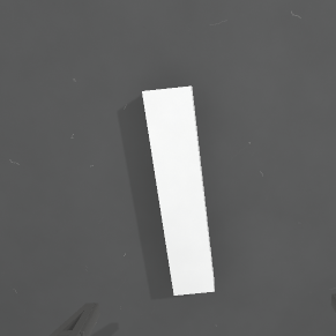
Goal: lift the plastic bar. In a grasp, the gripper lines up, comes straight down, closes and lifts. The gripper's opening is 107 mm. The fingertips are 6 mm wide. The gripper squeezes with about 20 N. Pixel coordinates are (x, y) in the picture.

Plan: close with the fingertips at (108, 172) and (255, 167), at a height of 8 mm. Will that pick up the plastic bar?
Yes.
